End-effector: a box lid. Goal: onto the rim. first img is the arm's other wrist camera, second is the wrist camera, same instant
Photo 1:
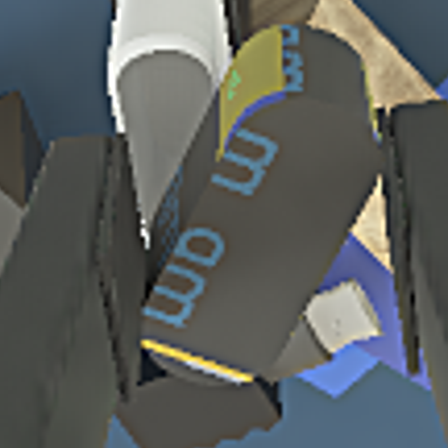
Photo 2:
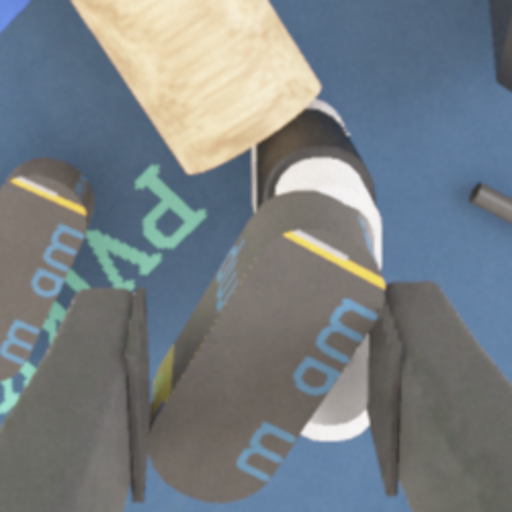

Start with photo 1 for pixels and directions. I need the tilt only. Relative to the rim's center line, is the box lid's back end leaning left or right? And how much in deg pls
left, 0.5°

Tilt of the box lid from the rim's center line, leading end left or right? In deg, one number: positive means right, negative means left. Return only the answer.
0.5

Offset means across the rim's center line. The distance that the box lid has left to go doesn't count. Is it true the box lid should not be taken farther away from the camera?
No

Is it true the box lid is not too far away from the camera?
Yes

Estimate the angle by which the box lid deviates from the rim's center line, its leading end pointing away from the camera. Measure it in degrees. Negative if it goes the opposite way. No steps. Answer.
5.2

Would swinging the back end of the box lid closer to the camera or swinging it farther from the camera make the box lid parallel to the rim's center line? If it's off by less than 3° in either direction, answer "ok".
farther

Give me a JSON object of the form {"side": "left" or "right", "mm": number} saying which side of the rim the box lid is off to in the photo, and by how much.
{"side": "right", "mm": 11.4}

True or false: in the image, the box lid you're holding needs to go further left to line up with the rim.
True

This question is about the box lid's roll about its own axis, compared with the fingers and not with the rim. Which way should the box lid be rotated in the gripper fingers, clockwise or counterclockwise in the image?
Counterclockwise

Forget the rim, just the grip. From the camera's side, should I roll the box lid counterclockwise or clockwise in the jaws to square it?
counterclockwise

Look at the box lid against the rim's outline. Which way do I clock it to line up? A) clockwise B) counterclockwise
B

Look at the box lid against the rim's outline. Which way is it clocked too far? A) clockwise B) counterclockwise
A
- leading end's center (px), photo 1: (256, 160)
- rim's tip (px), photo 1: (177, 155)
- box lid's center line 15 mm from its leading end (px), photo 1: (257, 236)
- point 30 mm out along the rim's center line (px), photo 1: (165, 335)
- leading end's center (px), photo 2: (259, 320)
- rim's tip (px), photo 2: (331, 316)
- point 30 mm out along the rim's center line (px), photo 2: (353, 393)
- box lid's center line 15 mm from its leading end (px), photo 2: (263, 365)
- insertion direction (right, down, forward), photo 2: [-0.03, -0.24, 0.97]
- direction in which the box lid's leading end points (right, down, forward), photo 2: [-0.02, -0.33, 0.94]
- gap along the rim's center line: 2.1 mm
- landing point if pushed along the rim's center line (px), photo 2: (259, 315)
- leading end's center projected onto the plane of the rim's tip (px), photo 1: (256, 150)
